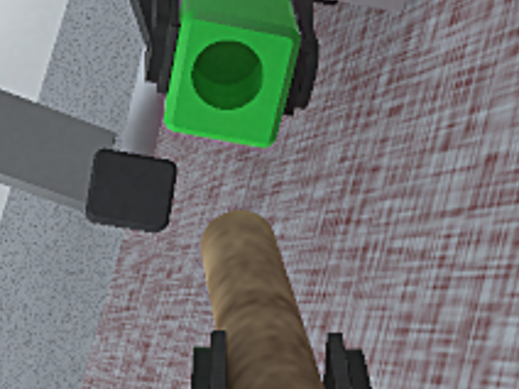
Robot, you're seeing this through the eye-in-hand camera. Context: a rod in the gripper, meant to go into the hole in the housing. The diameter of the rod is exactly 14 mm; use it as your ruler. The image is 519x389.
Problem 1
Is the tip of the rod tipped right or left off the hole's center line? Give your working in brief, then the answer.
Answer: Tip at [236, 239]
30 mm back along its center line: [258, 325]
If it were straight, that would be at [241, 324]
The difference has a component of 17.1 px right
At about 6.19 px/mm, that's 17.1 / 6.19 = 2.8 mm
Its back end leans asin(2.8 / 30) = 5° that way, so its tip points left
Answer: left

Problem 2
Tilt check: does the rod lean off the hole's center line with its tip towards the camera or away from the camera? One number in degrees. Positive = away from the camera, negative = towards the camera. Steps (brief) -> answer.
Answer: If it were straight, the rod would be seen about 28° from end-on
It's seen about 29° from end-on
Its back end leans 29 - 28 = 1° away from the camera, so its tip points towards the camera
Answer: -1

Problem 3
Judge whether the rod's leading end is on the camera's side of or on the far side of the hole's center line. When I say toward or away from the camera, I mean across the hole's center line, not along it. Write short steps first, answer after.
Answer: Tip at [236, 239], hole at [227, 75]
Gap along the axis ≈ 28.0 mm
Pushed straight in, it lands at [232, 177]
Its miss has a component of 101.6 px away from the camera
Scale that way ≈ 4.61 px/mm
Offset = 101.6 / 4.61 = 22.0 mm
Answer: far side
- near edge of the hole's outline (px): [225, 40]
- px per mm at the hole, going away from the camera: 4.9
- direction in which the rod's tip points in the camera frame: [-0.10, -0.51, 0.86]
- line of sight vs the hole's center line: 19 degrees
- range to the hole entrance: 21.4 cm
